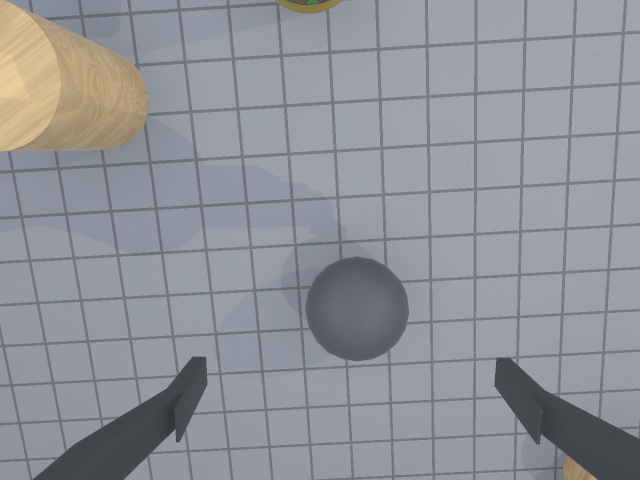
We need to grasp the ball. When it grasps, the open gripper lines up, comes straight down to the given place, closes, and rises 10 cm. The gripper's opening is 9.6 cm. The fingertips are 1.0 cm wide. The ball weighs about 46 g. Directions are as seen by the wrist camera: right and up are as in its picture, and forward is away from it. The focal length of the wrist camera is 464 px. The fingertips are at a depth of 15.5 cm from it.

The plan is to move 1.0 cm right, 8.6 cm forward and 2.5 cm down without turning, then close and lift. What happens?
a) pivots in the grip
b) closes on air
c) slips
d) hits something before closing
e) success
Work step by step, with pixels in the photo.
Open fingertips: (266, 372) and (451, 373)
Their height above the table: 3.1 cm
Way in: clear.
Between the pads: nothing. They close 0.3 cm to the side of it.
Answer: b
